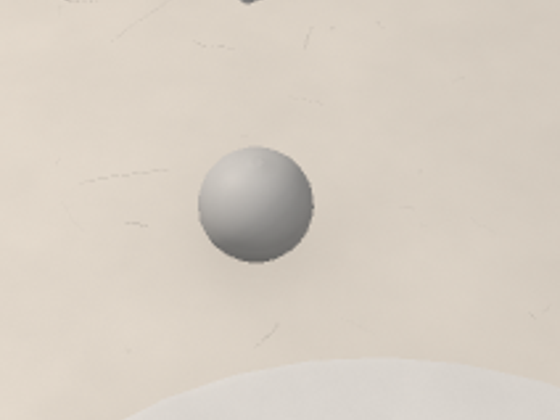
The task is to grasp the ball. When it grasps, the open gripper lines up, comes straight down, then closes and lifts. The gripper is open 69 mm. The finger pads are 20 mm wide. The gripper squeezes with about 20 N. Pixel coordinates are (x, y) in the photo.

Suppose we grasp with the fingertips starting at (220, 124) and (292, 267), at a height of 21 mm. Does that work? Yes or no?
Yes
